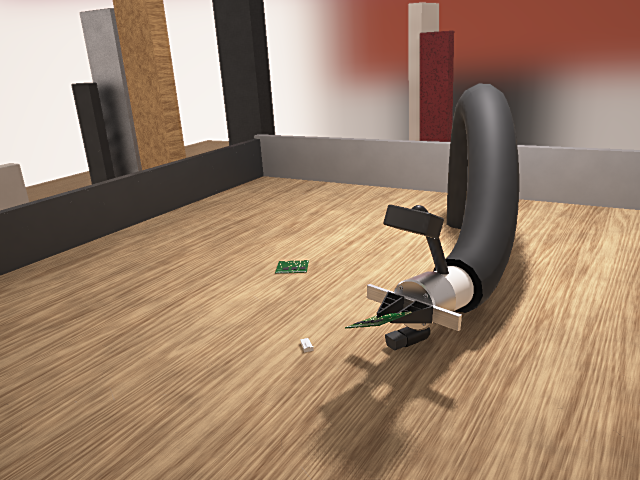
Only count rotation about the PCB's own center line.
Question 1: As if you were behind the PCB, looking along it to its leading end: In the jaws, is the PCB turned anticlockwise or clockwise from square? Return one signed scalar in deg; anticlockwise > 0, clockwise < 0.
-23
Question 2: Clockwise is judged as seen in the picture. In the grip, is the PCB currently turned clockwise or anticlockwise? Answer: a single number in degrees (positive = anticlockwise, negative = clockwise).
23
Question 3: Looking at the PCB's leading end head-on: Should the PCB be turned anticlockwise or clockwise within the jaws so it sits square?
clockwise
